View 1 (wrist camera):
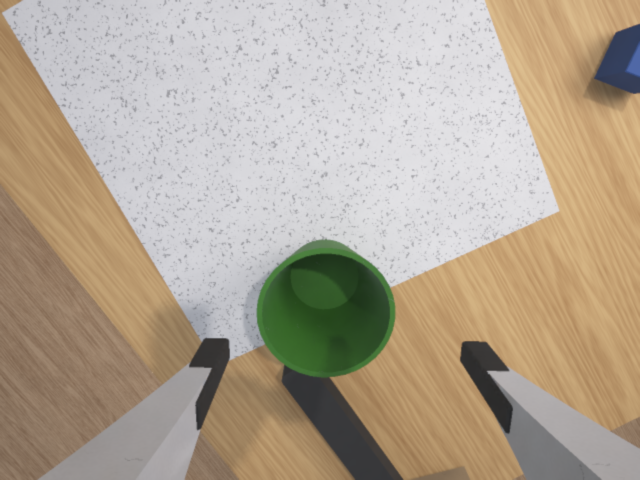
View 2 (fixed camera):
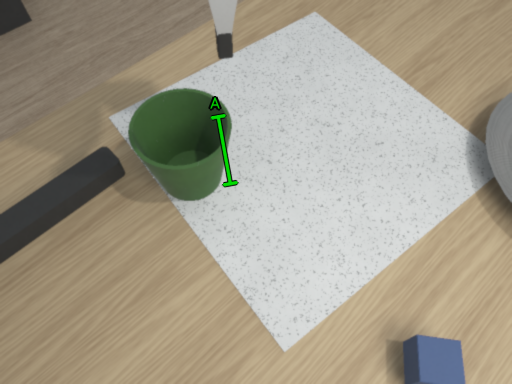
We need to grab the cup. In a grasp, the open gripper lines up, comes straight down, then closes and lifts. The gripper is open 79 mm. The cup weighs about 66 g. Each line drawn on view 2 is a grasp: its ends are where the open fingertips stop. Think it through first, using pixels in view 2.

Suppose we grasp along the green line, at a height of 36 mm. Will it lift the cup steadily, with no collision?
Open fingertips: (218, 116) and (230, 183)
Way in: clear.
The fingers overlap it by 41 mm from their tips.
They meet a corner or a slope.
That's too steep for friction to hold.
Answer: No.
